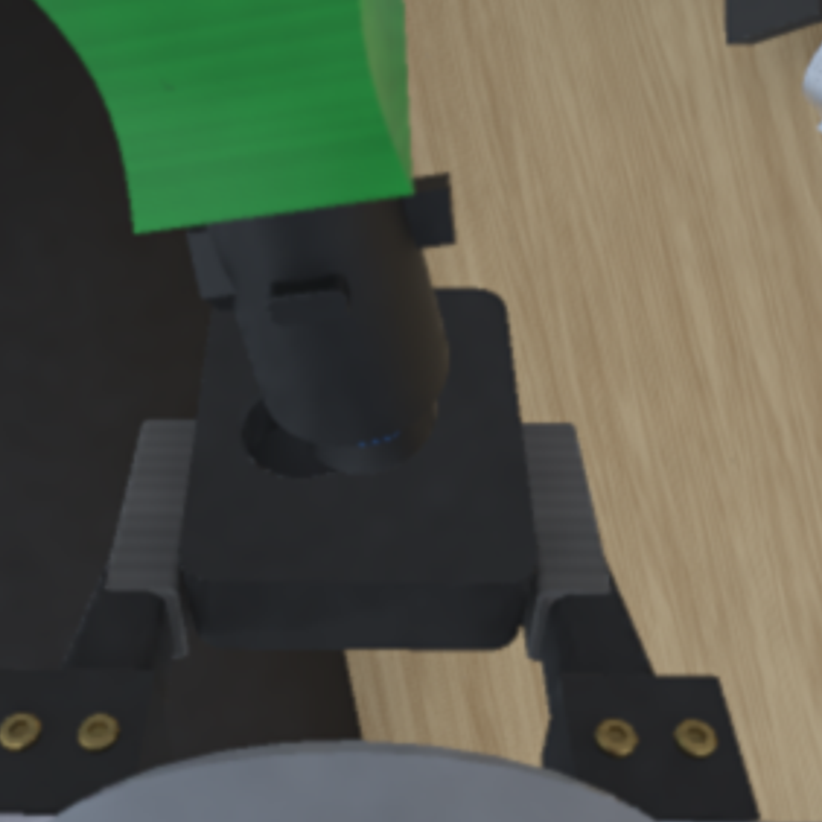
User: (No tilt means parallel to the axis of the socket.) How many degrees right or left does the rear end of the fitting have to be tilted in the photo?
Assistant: 11° right.

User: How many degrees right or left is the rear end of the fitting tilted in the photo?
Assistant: 11° left.

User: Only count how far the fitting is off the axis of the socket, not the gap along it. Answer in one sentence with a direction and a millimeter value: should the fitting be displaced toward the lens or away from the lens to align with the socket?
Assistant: It should be displaced 19 mm away from the lens.

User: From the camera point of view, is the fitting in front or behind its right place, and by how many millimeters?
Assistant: In front, 19 mm

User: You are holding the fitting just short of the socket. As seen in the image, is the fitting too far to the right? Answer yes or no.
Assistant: Yes

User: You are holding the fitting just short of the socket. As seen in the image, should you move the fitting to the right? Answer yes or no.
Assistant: No

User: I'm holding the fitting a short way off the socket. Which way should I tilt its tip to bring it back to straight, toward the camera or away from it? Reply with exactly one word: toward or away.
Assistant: toward

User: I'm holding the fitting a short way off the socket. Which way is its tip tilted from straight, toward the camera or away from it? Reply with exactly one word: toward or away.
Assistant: away
